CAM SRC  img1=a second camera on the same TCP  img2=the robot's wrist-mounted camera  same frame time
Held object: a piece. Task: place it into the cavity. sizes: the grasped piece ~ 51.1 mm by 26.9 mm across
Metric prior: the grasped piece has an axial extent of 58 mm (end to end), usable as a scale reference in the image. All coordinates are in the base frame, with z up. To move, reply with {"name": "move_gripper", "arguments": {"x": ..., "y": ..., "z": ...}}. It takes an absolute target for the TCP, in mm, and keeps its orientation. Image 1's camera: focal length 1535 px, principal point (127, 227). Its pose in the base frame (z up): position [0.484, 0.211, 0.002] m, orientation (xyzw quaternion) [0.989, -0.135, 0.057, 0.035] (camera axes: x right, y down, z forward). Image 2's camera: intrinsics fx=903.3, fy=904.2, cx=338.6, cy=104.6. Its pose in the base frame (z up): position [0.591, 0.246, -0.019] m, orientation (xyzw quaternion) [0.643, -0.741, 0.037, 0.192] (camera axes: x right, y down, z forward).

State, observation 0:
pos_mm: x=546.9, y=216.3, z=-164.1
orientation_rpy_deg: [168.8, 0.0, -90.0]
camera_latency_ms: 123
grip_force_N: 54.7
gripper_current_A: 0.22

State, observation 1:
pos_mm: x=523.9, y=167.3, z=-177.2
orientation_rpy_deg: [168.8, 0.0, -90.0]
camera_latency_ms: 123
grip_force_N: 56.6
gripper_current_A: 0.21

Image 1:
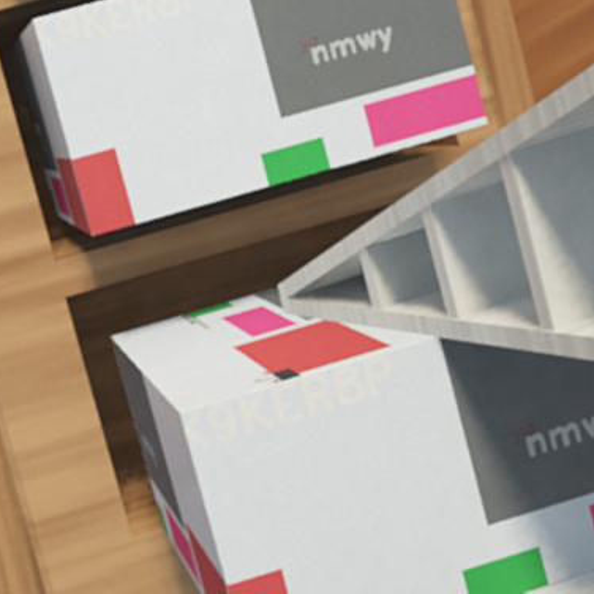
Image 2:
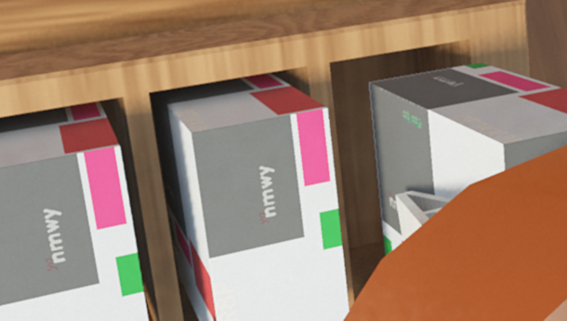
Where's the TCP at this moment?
x=523.9, y=167.3, z=-177.2
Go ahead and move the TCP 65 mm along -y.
{"name": "move_gripper", "arguments": {"x": 523.9, "y": 102.3, "z": -177.2}}
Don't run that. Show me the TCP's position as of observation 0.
x=546.9, y=216.3, z=-164.1
